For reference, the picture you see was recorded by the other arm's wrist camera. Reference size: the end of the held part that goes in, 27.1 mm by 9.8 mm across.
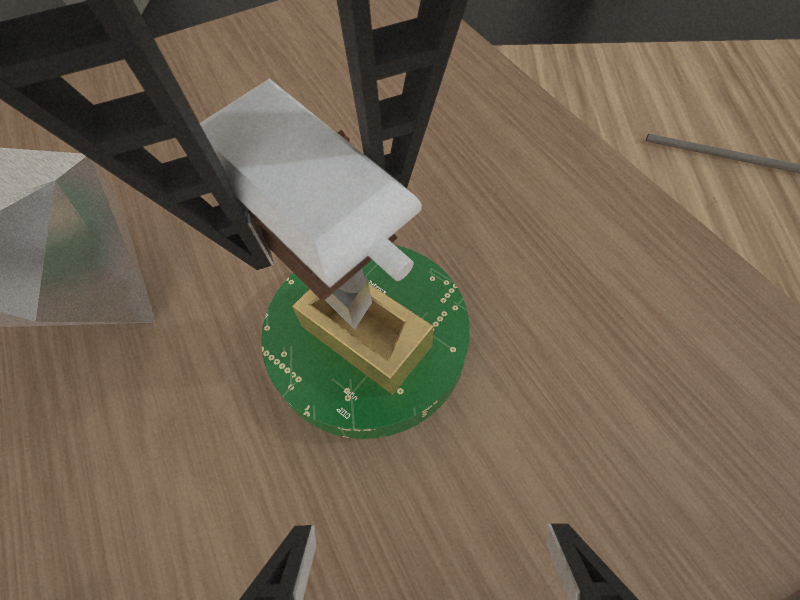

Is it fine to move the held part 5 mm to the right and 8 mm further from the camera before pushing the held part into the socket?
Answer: Not yet. That move goes the wrong way. Tilt the held part's rear end 6 deg further from the camera, pivoting on its tip. Turn it 8 deg anticlockwise, as seen from its rear end. Move the held part 5 mm to the right and 8 mm nearer to the camera. Then push it straight in.
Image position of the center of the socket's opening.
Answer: [361, 315]
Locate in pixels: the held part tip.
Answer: [337, 291]
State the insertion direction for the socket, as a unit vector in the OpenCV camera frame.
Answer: [0.03, 0.51, 0.86]
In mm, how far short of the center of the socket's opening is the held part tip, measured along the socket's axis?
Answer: 5 mm
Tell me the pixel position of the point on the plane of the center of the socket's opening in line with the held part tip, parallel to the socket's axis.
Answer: [339, 299]
